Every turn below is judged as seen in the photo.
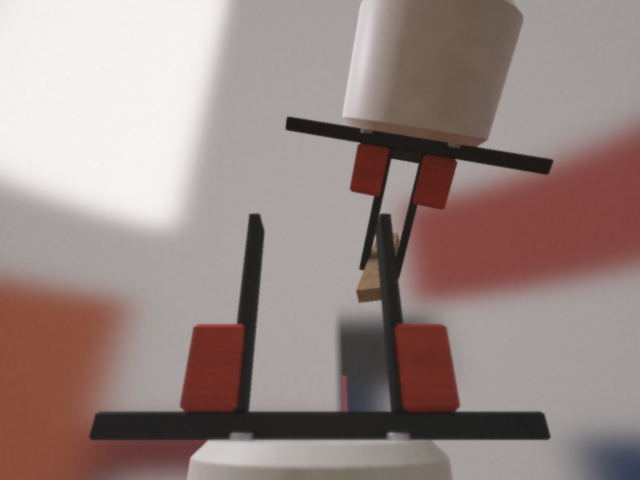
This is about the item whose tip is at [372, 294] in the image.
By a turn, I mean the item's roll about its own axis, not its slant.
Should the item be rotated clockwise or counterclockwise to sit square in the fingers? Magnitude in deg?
clockwise, 24°
